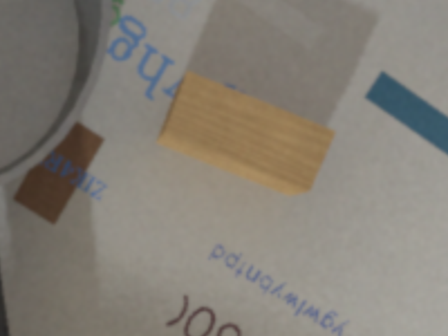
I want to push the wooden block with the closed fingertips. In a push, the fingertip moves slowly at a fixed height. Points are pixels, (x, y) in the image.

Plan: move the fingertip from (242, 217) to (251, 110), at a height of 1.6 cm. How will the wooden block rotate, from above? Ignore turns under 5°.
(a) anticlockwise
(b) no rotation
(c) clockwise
a
